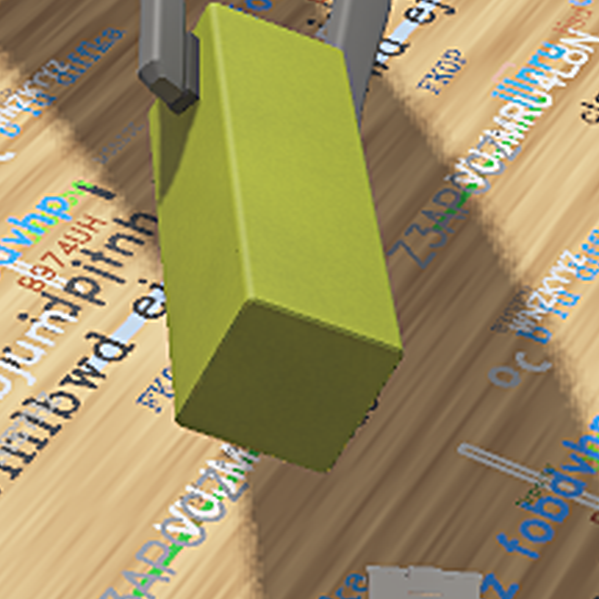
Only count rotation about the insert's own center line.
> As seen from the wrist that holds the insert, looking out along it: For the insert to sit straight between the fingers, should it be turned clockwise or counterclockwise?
Counterclockwise
